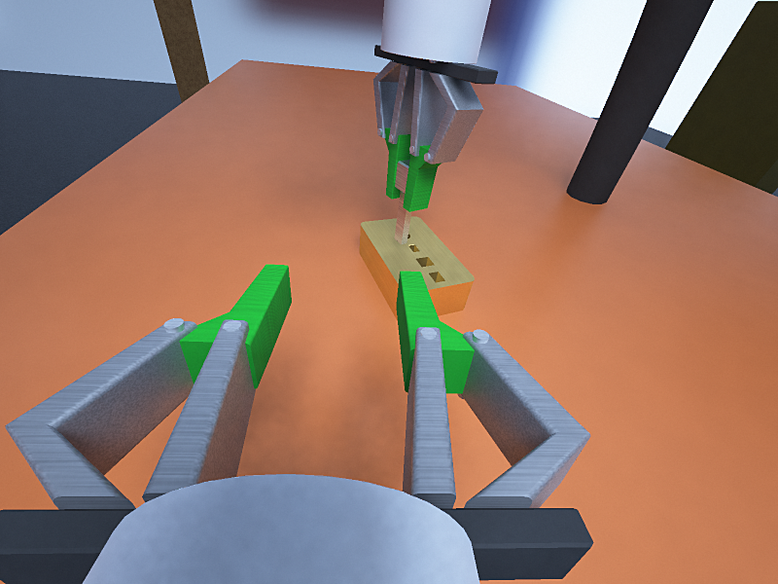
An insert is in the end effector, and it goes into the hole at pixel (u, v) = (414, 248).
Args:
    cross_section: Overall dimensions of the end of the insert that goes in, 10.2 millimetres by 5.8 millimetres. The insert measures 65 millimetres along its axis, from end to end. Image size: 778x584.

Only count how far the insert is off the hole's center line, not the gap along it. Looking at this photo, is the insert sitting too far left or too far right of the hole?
It's sitting too far left.
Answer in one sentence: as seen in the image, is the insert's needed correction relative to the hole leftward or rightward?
Its needed correction is rightward.
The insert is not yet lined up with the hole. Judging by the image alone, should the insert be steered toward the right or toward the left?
Toward the right
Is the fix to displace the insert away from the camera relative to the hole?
Yes
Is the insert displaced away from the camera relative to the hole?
No
